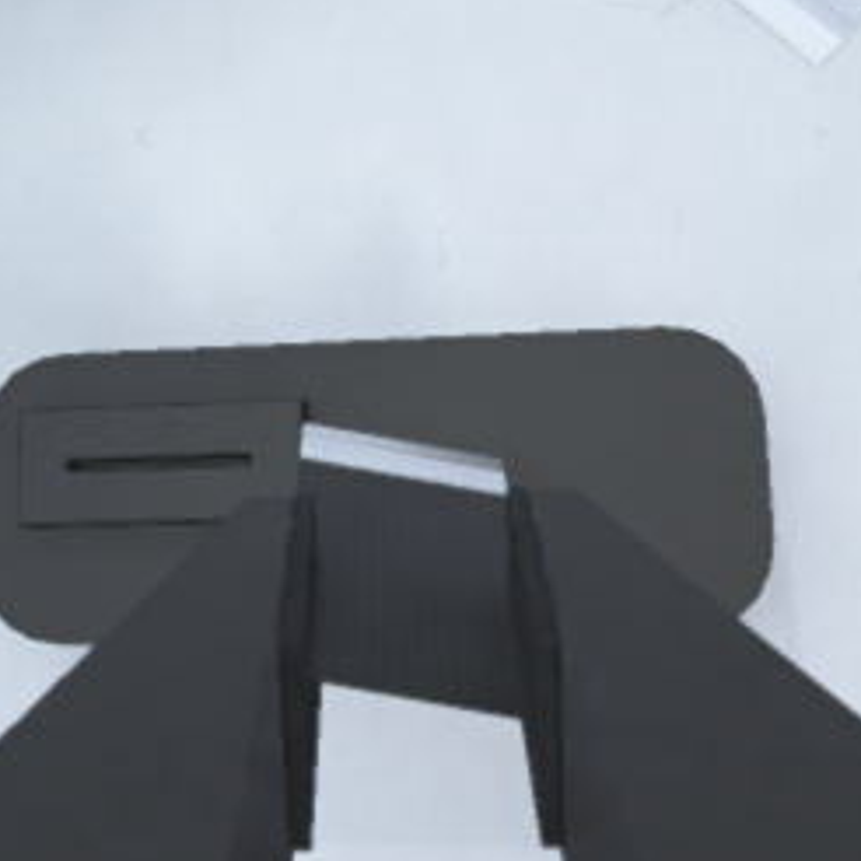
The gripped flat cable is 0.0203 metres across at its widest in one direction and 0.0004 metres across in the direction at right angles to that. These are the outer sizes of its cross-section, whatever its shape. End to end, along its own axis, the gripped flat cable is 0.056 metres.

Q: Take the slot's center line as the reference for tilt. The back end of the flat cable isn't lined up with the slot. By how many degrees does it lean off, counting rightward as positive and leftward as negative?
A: +8°
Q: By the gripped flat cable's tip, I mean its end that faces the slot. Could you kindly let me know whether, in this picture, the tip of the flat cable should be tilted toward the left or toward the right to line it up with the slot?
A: The tip should be tilted toward the right.
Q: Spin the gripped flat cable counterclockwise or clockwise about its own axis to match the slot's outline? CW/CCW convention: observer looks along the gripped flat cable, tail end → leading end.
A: counterclockwise
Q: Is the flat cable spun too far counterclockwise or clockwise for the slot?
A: Clockwise
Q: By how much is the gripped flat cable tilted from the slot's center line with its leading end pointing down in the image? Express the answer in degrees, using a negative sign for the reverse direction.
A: -25
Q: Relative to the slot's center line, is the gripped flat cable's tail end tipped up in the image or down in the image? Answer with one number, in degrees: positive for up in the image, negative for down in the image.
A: -25
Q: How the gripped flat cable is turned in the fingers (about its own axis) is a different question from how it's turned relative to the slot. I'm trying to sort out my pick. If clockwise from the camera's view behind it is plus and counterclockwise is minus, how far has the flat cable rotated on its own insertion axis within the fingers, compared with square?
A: 13°
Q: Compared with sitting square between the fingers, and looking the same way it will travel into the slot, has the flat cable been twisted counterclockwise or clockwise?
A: clockwise
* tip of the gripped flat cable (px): (401, 443)
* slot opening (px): (157, 462)
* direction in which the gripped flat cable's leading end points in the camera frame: [0.06, -0.22, 0.97]
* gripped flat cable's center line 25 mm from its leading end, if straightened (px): (361, 413)
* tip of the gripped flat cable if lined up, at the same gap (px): (128, 451)
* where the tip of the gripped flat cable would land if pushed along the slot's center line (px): (417, 454)
